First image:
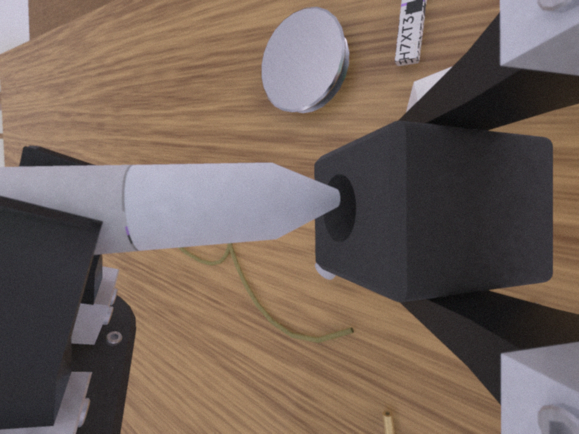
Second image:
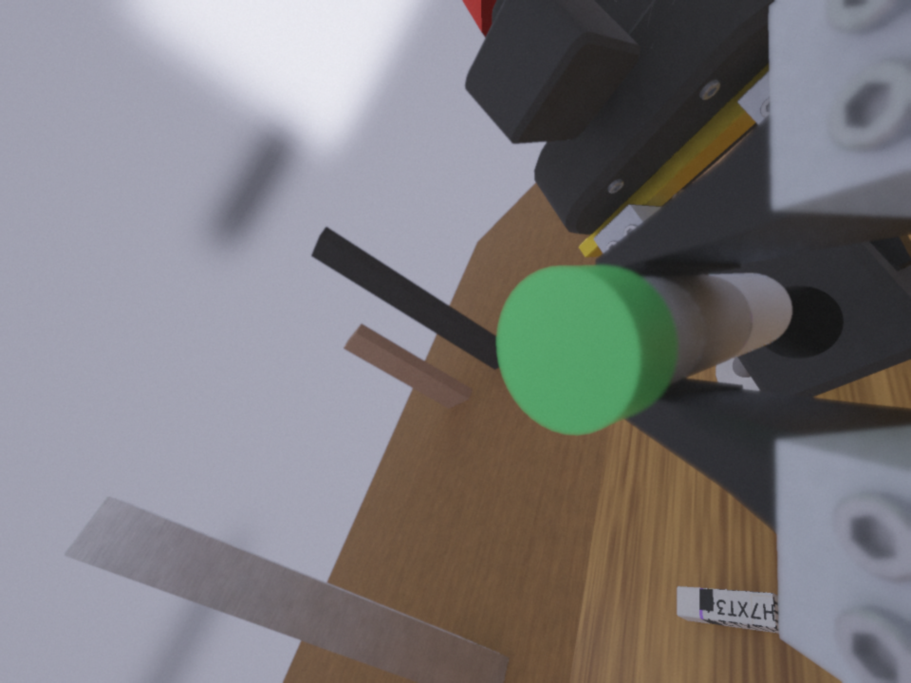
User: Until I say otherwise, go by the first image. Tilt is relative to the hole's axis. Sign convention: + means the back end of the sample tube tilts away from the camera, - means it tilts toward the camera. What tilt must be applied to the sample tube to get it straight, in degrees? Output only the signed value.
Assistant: -4
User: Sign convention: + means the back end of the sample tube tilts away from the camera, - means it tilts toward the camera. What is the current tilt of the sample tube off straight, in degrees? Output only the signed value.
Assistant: +4
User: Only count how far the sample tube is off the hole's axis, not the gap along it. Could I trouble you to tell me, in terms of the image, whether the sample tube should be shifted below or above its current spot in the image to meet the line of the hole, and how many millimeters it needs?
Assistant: Below, 2.6 mm
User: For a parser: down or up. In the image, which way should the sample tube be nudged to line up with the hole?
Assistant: down
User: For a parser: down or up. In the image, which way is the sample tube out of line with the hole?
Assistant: up
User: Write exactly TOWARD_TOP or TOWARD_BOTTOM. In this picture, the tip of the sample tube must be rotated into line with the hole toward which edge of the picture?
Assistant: TOWARD_BOTTOM
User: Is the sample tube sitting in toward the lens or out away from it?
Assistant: in
